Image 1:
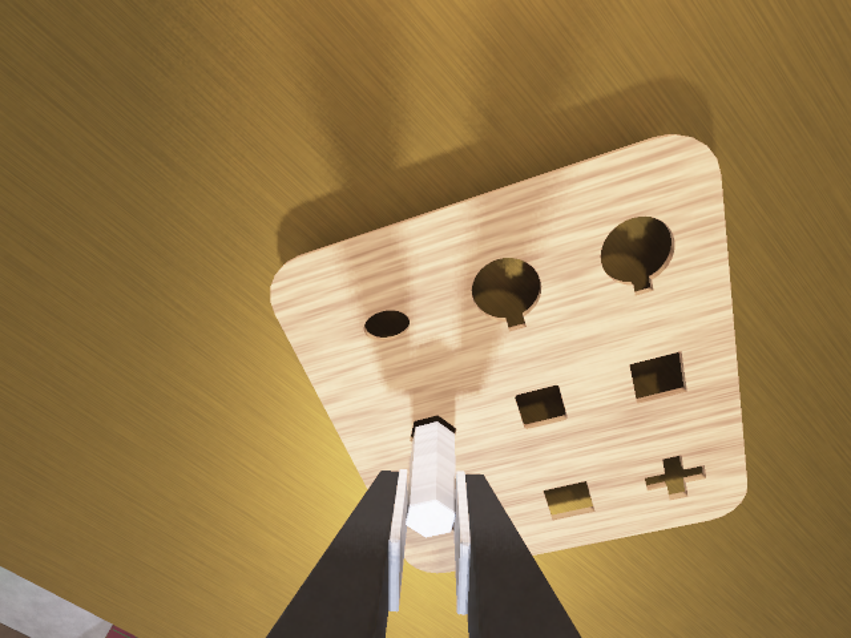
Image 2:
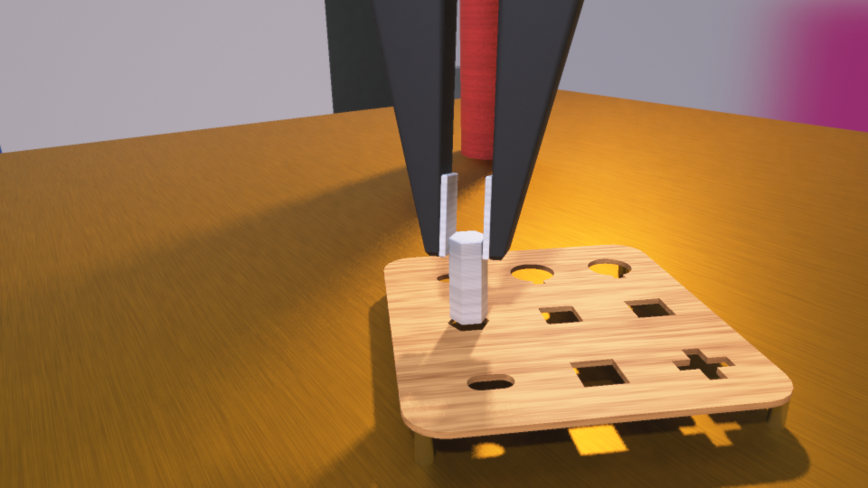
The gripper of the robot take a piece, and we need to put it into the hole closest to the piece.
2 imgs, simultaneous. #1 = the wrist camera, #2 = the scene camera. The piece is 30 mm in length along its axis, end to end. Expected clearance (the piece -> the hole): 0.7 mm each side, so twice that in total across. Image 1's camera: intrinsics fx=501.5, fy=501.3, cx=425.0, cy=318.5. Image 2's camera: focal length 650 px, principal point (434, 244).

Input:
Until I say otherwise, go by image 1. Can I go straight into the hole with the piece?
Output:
Yes. It's lined up and straight, so slide it straight in.
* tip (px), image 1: (433, 438)
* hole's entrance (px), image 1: (433, 434)
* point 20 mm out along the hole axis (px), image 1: (431, 484)
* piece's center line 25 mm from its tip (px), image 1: (431, 504)
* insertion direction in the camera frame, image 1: [0.03, -0.45, 0.89]
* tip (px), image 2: (468, 317)
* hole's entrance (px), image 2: (468, 321)
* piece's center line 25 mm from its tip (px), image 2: (468, 250)
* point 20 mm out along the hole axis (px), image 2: (468, 269)
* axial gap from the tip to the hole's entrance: 1.8 mm
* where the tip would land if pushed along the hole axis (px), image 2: (468, 321)
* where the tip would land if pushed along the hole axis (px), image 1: (433, 434)
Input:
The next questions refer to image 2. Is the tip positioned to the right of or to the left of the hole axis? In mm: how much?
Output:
0.0 mm
